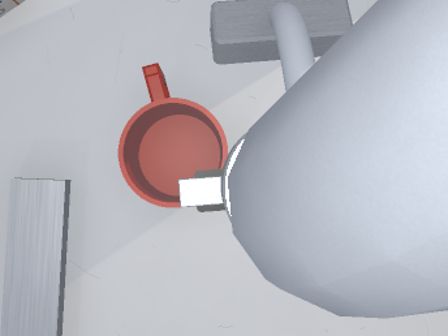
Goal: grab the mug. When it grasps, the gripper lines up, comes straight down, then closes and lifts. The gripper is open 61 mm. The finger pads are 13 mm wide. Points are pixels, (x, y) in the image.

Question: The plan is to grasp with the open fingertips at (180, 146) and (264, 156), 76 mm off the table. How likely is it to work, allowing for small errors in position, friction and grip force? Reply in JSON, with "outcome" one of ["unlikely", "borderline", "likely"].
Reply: {"outcome": "likely"}
